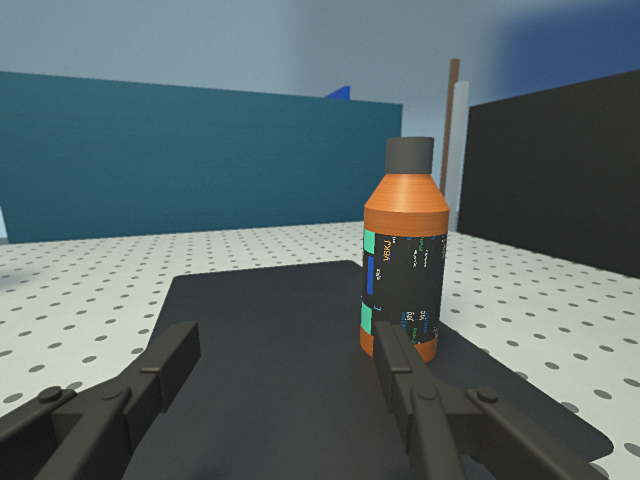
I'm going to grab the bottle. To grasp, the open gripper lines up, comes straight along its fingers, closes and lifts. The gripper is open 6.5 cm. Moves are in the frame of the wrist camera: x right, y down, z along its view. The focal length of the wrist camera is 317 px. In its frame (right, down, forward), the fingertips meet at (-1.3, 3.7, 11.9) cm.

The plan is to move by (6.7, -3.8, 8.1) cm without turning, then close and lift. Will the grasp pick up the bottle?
Yes

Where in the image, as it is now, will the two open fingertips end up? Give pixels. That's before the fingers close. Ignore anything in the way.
(354, 239) and (457, 239)

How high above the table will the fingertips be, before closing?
7.7 cm
